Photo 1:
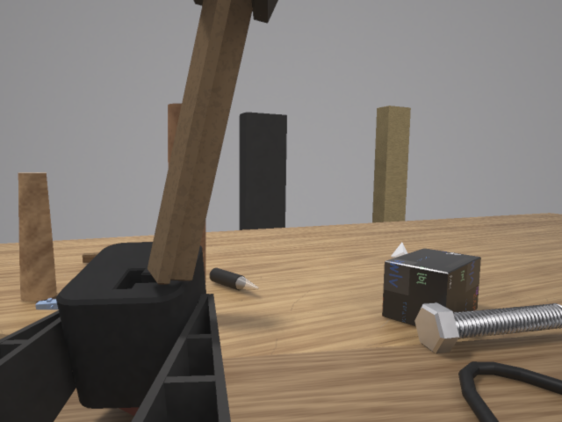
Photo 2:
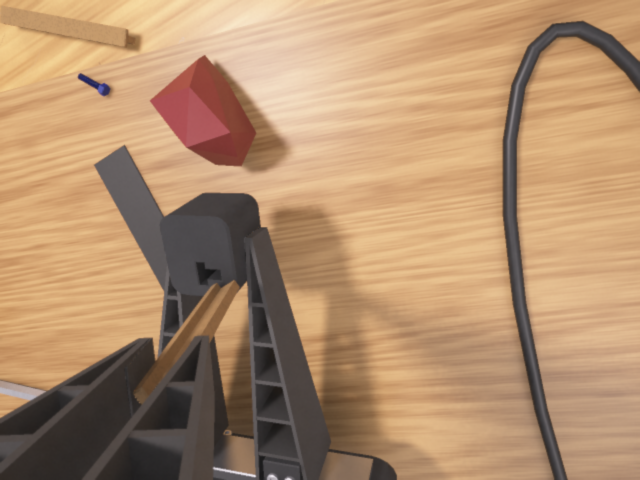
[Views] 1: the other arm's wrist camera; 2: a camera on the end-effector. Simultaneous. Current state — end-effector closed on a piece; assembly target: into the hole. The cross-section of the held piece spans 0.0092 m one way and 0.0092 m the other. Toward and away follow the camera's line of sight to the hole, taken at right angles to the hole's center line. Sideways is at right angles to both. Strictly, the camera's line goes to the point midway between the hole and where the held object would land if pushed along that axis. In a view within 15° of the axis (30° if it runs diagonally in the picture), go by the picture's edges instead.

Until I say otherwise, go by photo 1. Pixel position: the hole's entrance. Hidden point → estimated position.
(142, 277)
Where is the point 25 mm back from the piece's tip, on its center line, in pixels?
(193, 176)
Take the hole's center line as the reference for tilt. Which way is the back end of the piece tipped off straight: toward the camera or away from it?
The back end is tipped away from the camera.
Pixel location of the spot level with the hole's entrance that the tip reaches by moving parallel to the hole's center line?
(172, 286)
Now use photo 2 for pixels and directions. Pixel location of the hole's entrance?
(208, 274)
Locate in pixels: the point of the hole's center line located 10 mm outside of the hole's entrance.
(196, 286)
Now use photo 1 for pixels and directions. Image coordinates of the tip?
(171, 278)
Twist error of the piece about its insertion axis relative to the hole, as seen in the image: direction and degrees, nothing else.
counterclockwise 30°
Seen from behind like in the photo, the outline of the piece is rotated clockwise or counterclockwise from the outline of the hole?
counterclockwise
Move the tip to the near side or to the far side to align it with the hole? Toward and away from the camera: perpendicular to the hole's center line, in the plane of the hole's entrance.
Far side
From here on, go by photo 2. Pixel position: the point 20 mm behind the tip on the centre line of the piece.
(216, 306)
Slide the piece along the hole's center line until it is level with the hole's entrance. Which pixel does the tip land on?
(229, 286)
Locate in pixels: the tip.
(227, 289)
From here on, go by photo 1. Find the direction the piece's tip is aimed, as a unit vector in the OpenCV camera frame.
[-0.24, 0.96, 0.12]
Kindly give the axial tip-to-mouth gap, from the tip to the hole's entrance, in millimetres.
2.1
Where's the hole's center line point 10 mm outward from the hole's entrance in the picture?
(137, 240)
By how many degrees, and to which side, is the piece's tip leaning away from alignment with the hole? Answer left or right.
18 degrees, left
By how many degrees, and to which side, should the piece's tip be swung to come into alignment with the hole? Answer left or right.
18 degrees, right
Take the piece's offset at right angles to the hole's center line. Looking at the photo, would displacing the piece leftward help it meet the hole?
Yes
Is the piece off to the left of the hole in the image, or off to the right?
It's off to the right.
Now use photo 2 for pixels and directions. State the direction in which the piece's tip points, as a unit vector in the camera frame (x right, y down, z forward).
[-0.01, -0.21, 0.98]
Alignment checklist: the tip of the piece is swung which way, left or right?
left
